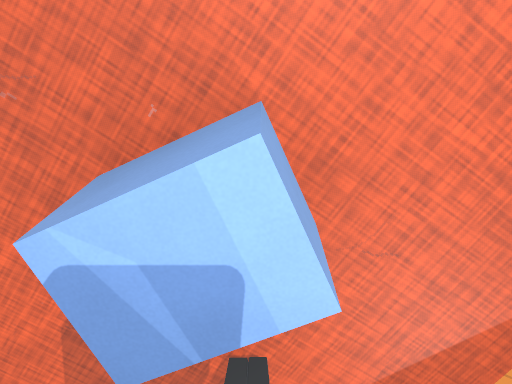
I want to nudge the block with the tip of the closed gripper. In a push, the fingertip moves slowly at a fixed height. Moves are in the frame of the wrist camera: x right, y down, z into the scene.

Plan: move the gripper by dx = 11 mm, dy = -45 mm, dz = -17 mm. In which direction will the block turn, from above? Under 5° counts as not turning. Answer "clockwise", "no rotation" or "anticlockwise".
anticlockwise
